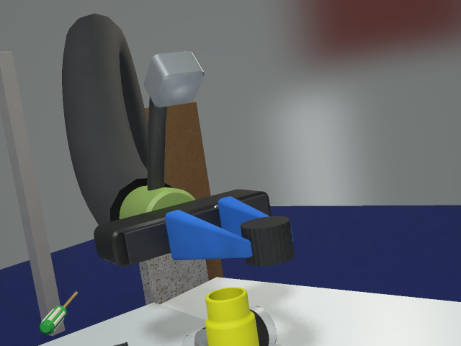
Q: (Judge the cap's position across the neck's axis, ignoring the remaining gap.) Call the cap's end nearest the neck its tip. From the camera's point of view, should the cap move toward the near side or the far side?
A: Toward the near side.
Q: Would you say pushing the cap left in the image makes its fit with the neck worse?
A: No
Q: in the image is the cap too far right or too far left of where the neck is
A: too far right
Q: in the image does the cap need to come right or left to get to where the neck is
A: left
